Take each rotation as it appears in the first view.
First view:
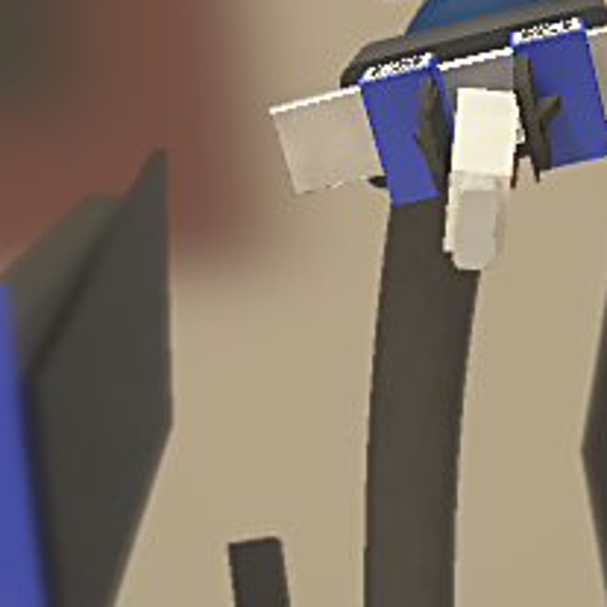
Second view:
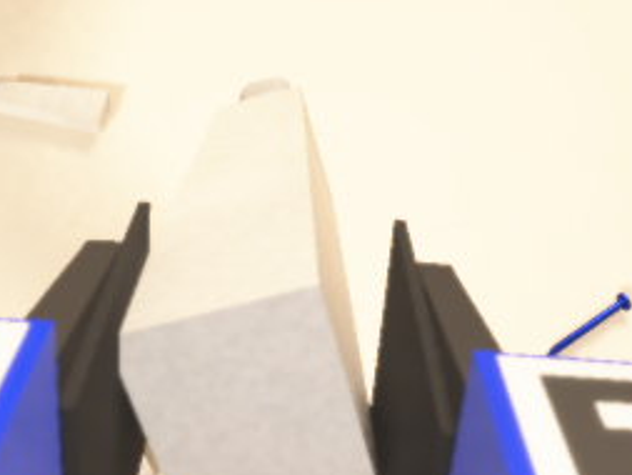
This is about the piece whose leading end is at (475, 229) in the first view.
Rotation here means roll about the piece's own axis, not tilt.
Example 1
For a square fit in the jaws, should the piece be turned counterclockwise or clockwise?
Counterclockwise
